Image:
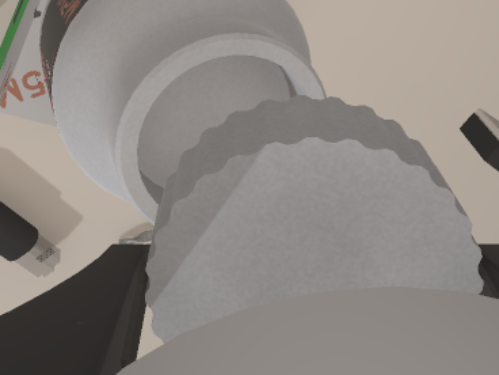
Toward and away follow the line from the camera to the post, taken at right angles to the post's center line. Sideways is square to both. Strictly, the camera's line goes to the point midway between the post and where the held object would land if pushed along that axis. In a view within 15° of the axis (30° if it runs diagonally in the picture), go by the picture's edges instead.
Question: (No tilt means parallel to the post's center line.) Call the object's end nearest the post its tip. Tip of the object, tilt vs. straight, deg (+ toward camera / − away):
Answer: -13°

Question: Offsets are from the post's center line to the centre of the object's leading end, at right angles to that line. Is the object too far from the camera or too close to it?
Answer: Too far from the camera, by 7 mm.

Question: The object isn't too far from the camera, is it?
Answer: Yes, it is.

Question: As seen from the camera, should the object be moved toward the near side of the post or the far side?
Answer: near

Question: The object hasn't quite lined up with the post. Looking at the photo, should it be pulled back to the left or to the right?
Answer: It should be pulled back to the left.

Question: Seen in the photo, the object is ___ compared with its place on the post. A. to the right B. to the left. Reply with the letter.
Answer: A

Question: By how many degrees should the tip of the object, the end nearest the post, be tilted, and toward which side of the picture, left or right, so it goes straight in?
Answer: 14° to the left
